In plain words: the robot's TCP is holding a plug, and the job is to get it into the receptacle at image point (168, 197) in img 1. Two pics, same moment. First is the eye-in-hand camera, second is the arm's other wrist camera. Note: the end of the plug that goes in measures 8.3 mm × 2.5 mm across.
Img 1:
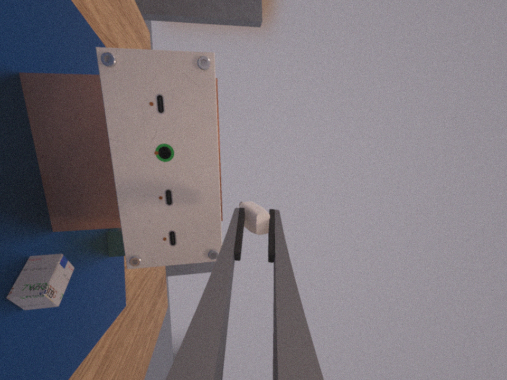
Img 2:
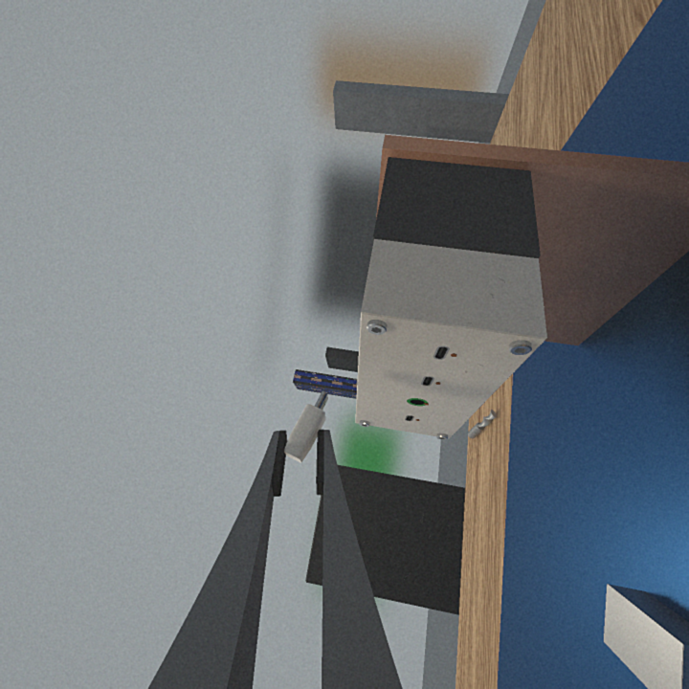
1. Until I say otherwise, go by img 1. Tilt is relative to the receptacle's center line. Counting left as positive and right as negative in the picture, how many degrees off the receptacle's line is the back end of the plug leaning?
-15°
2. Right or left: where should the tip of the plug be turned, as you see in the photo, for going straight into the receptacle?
right
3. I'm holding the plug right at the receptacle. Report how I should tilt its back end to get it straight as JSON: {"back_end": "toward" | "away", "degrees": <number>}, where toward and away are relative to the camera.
{"back_end": "away", "degrees": 4}
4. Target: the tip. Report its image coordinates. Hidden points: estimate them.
(241, 209)
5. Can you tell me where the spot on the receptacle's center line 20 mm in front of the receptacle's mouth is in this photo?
(161, 208)
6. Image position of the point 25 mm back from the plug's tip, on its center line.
(262, 223)
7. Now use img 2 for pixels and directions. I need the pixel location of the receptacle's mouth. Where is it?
(427, 381)
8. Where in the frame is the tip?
(325, 395)
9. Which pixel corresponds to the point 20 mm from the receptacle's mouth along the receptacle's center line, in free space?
(424, 429)
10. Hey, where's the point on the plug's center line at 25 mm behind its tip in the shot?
(293, 456)
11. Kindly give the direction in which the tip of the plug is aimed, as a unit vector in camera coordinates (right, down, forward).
[0.43, -0.80, 0.41]
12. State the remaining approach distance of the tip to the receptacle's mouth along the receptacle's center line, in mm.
14 mm
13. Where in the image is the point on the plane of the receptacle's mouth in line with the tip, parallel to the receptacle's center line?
(332, 361)
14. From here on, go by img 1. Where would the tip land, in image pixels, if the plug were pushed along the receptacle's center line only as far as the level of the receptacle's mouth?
(238, 201)
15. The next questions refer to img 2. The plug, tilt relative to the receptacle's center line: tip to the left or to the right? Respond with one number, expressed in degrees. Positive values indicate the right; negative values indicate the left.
15
